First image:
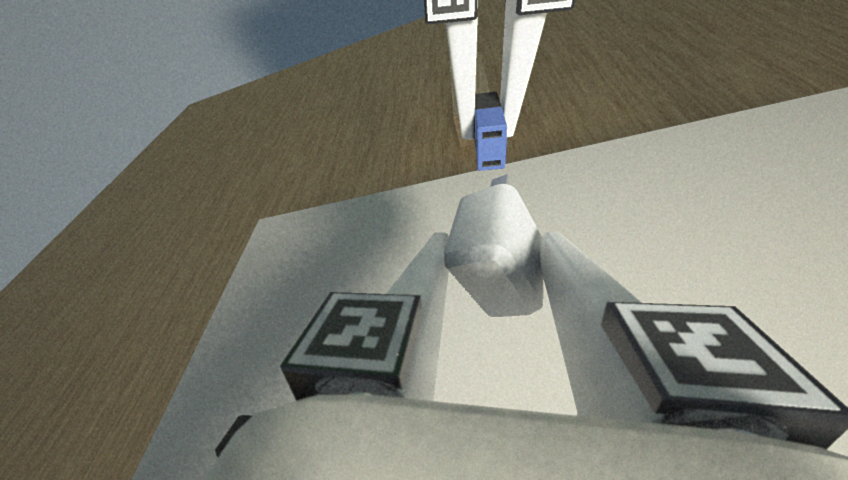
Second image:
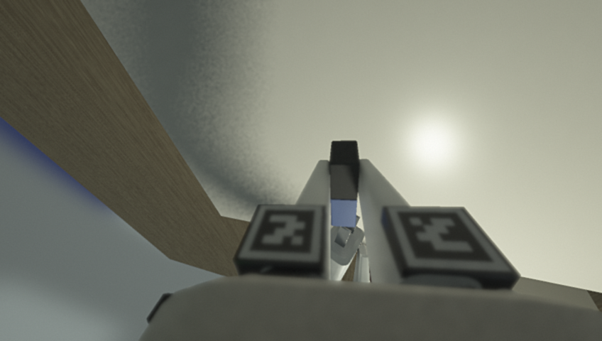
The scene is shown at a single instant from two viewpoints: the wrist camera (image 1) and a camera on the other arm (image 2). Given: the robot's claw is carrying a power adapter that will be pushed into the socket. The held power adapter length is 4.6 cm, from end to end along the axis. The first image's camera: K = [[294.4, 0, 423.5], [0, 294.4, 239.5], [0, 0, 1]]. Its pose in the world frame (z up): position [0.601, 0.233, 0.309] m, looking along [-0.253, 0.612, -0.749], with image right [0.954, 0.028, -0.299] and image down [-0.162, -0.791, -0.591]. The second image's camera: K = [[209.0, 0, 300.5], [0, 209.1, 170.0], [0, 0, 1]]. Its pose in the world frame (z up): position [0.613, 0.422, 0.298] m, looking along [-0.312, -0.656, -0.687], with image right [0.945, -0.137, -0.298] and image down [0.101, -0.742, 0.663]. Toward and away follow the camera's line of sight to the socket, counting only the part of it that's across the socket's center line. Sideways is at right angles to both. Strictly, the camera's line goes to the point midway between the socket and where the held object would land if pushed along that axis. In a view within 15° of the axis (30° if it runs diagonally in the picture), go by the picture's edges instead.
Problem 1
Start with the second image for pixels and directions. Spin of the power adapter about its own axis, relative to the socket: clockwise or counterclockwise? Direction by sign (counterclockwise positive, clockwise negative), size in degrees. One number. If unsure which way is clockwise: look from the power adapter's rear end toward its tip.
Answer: +26.9
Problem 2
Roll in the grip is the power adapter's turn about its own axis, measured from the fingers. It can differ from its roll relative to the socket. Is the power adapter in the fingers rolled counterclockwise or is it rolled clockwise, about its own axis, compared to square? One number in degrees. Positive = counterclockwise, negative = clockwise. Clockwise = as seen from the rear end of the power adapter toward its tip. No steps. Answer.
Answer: +27.6
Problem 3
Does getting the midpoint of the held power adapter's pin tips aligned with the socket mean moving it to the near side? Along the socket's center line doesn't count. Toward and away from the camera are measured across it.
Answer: Yes
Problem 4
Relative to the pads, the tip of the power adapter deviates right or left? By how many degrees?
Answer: 9.0° right
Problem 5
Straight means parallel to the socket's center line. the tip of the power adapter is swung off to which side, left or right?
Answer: right
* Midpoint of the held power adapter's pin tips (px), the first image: (507, 190)
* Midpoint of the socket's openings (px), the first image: (491, 149)
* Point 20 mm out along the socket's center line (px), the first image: (497, 177)
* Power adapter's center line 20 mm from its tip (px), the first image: (502, 227)
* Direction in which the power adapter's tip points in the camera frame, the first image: [0.28, -0.73, 0.63]
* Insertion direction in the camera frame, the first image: [0.06, -0.72, 0.70]
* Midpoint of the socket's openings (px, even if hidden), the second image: (343, 211)
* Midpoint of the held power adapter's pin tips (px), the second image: (350, 221)
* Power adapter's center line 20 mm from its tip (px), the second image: (342, 240)
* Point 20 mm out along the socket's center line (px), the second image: (342, 237)
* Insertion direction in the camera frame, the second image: [-0.10, -0.82, -0.57]
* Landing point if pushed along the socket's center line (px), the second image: (351, 200)
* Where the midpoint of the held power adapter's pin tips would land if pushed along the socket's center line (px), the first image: (502, 167)
